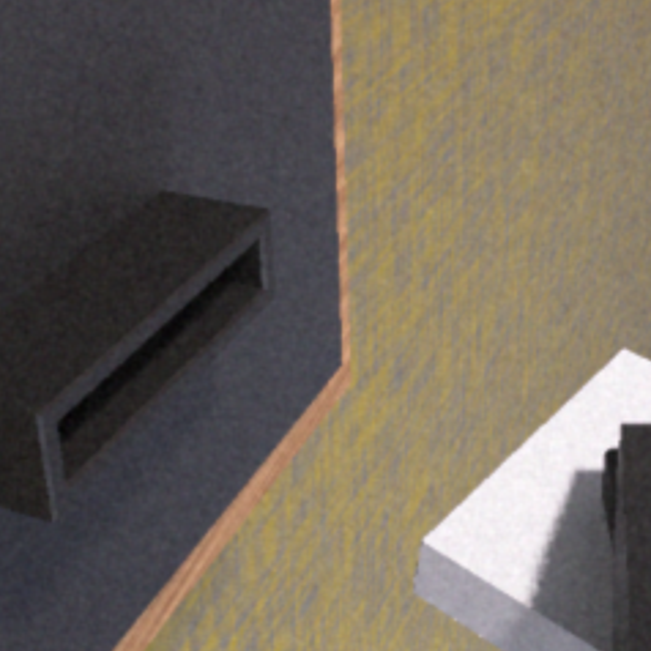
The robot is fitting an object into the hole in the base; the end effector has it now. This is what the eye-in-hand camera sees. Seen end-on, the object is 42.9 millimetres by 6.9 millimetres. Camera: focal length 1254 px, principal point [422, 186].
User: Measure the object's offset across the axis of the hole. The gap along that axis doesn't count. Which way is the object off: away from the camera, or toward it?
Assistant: away
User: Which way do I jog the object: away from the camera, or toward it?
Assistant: toward
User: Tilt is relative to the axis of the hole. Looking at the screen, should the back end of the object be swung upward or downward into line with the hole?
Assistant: upward
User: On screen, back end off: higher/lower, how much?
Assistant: Lower, 15.4°
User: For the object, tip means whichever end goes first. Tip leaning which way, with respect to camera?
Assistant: Away from the camera.
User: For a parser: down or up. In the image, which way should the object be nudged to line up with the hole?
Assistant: up
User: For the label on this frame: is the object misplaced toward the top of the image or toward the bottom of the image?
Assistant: Bottom
